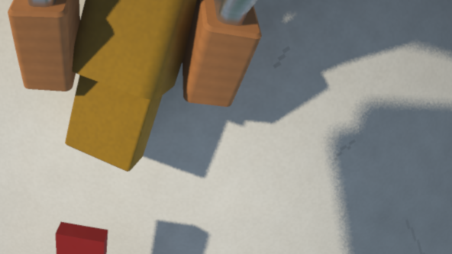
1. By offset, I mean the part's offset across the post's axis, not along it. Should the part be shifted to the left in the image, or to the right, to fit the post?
It should be shifted to the left.

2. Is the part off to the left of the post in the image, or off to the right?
It's off to the right.

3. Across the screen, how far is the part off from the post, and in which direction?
3.5 mm to the right

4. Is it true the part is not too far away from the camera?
No

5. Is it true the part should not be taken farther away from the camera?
Yes

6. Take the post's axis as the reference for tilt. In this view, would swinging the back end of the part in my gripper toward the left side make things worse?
No

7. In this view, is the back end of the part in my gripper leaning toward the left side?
No

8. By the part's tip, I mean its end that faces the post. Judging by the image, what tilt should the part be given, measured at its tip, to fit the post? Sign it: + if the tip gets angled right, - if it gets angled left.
9.8°

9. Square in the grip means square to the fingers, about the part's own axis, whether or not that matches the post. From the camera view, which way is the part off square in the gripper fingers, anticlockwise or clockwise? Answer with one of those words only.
clockwise

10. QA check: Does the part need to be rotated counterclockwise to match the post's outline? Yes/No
Yes

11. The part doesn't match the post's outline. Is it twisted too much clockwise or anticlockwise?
clockwise
